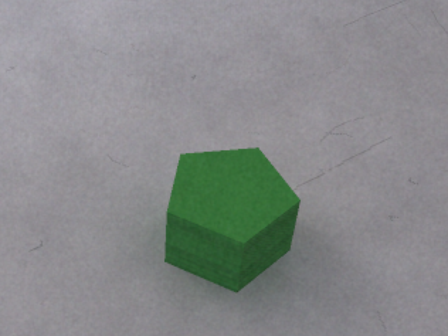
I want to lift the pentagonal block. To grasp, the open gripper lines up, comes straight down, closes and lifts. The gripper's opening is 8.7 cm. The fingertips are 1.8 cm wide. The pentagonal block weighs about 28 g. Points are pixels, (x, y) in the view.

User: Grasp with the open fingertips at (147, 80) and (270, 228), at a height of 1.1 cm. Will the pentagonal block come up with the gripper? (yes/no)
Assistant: no
